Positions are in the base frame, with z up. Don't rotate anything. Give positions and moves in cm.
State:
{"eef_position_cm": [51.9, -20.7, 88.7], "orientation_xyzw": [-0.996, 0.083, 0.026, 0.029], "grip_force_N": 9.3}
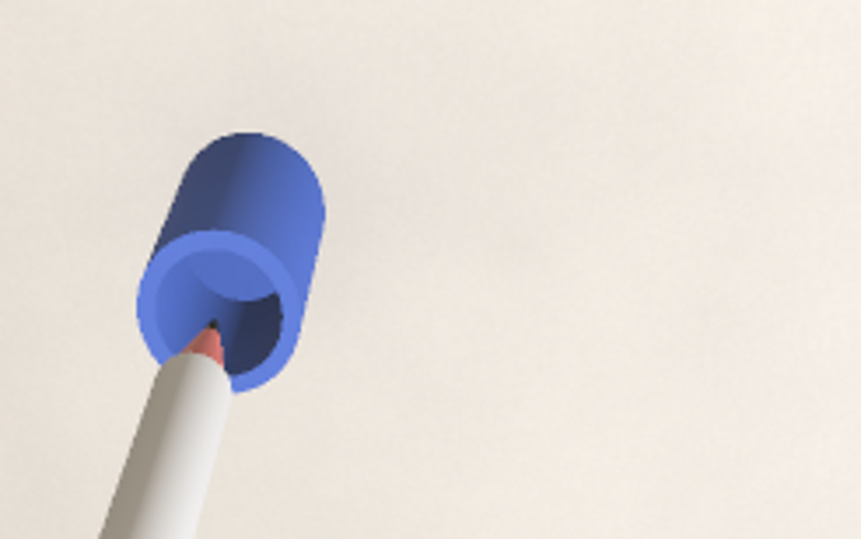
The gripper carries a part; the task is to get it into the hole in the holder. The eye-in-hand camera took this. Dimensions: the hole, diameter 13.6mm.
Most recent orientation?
[-0.996, 0.083, 0.026, 0.029]
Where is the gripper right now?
[51.9, -20.7, 88.7]
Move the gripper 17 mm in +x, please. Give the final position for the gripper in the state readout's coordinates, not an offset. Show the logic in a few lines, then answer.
Now at [51.9, -20.7, 88.7]
Move by [1.7, 0.0, 0.0]
x: 51.9 + 1.7 = 53.6
y: -20.7 + 0.0 = -20.7
z: 88.7 + 0.0 = 88.7
Final answer: [53.6, -20.7, 88.7]
